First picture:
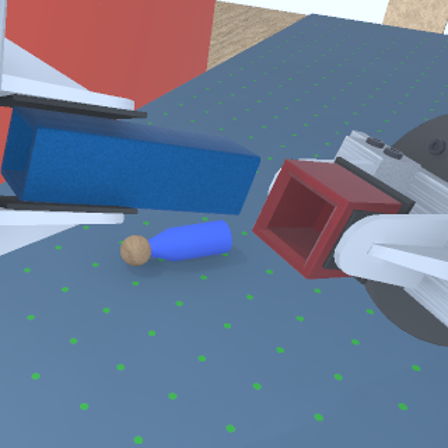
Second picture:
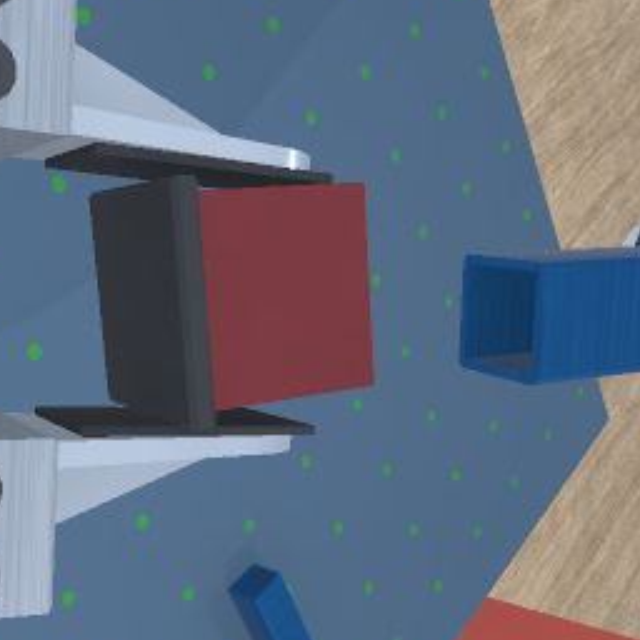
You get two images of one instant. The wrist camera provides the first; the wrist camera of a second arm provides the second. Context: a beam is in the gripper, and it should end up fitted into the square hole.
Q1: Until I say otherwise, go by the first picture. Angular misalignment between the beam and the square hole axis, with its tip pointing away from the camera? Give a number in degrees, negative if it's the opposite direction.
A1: -1.3
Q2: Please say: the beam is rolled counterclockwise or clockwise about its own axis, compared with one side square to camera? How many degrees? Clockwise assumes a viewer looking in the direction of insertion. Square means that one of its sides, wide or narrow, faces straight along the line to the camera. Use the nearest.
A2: Clockwise, 18.8°
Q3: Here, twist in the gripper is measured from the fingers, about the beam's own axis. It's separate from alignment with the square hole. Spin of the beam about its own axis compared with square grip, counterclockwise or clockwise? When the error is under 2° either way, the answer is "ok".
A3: Clockwise
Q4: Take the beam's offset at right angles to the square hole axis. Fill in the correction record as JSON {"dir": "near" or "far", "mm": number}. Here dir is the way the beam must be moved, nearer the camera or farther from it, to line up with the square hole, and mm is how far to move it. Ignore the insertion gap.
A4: {"dir": "near", "mm": 1.6}
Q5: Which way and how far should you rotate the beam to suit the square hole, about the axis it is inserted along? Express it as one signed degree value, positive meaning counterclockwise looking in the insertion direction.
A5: -4.6°
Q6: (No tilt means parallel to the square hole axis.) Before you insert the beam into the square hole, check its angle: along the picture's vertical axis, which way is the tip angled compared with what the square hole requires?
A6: Down
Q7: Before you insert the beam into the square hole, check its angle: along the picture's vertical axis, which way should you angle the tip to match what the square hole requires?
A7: Up
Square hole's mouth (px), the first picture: (294, 217)
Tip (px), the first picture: (230, 175)
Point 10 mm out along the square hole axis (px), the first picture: (266, 217)
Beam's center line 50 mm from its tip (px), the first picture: (37, 153)
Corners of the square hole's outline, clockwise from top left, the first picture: (287, 176), (331, 207), (302, 260), (263, 227)
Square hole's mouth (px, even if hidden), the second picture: (318, 283)
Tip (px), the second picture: (499, 318)
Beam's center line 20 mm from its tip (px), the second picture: (615, 307)
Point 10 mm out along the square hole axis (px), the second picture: (385, 276)
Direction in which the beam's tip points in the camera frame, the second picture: [-0.90, 0.11, -0.43]
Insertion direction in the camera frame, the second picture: [-0.88, 0.15, -0.44]
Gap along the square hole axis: 21.3 mm
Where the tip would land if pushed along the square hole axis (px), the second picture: (357, 337)
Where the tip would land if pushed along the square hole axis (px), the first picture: (292, 179)
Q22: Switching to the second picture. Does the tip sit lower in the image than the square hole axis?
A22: Yes
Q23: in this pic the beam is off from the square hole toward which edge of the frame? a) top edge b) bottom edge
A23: b
